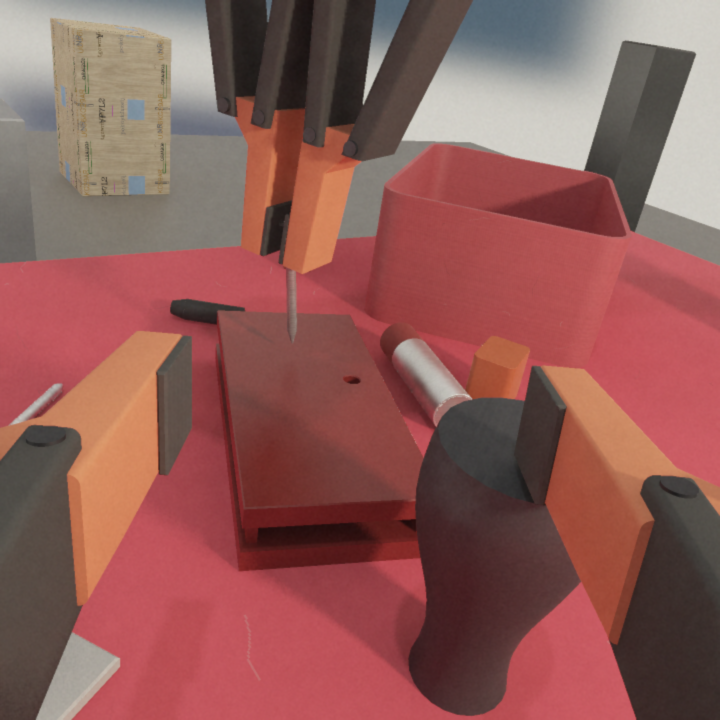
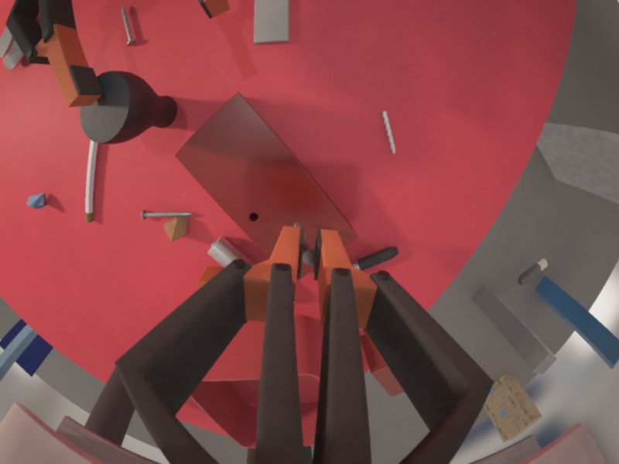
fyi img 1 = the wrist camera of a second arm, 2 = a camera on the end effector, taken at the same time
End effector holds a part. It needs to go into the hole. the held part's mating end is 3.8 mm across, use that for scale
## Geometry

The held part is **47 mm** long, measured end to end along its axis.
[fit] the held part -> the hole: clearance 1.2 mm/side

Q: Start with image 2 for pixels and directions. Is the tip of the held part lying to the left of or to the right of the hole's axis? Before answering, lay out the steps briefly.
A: Tip at [295, 222], hole at [253, 217]
Gap along the axis ≈ 4.6 mm
Pushed straight in, it lands at [295, 220]
Its miss has a component of 41.5 px to the right
Scale that way ≈ 1.49 px/mm
Offset = 41.5 / 1.49 = 27.9 mm
=> right
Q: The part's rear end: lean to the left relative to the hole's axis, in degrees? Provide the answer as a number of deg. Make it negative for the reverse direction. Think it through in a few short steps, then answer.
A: Tip at [295, 222]
30 mm back along its center line: [303, 241]
If it were straight, that would be at [296, 241]
The difference has a component of 7.7 px to the right
At about 1.83 px/mm, that's 7.7 / 1.83 = 4.2 mm
Its rear end leans asin(4.2 / 30) = 8° that way, so its tip points to the left
=> -8
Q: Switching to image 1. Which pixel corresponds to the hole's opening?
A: [352, 379]
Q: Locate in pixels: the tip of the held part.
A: [292, 343]
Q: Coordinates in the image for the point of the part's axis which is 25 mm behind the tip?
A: [291, 281]
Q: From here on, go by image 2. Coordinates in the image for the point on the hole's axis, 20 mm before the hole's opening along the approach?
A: [248, 228]
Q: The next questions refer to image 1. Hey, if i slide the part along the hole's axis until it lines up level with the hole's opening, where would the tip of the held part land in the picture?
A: [291, 353]
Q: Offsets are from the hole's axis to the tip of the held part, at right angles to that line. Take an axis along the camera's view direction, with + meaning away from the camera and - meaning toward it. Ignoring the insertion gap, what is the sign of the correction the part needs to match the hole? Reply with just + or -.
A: -
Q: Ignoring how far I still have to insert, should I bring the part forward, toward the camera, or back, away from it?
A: I should bring it forward.
